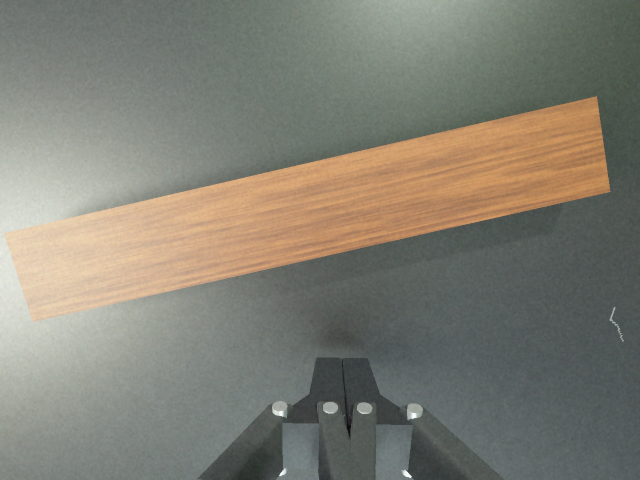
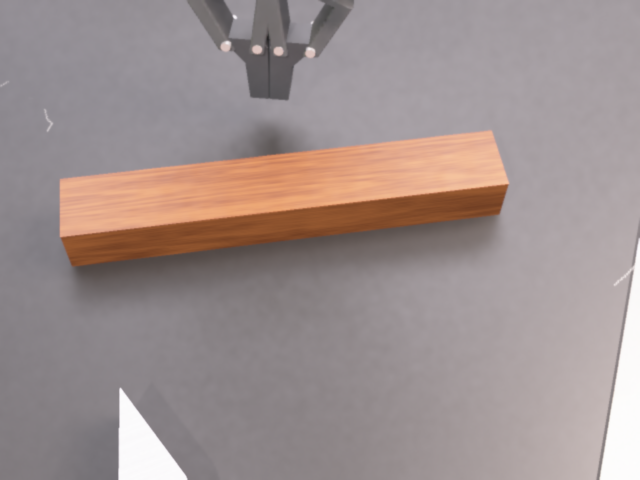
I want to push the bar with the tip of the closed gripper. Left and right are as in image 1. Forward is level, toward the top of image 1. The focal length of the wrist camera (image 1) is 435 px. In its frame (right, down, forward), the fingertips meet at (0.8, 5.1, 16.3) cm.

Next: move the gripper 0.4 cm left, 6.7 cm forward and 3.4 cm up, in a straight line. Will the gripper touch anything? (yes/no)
no
